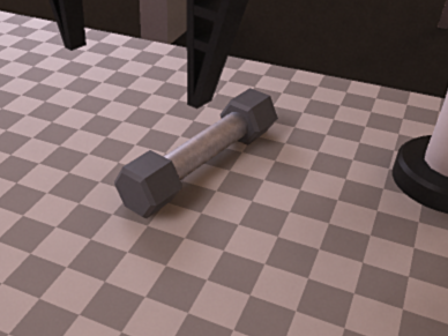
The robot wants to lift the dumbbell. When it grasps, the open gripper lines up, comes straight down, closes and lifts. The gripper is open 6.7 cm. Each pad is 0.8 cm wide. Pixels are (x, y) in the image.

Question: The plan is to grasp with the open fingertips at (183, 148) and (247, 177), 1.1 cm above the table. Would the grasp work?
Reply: Yes
